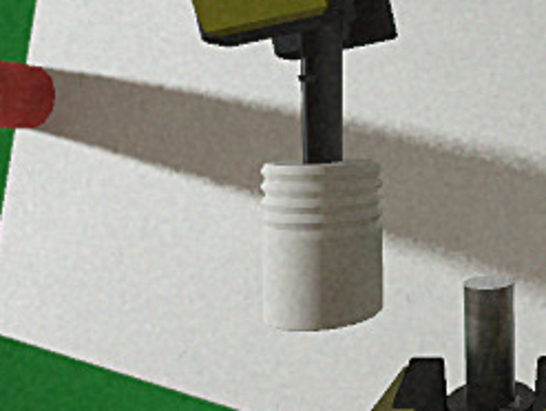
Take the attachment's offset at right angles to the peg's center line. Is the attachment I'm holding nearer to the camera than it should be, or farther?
It's nearer than it should be.

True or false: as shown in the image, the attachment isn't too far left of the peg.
False
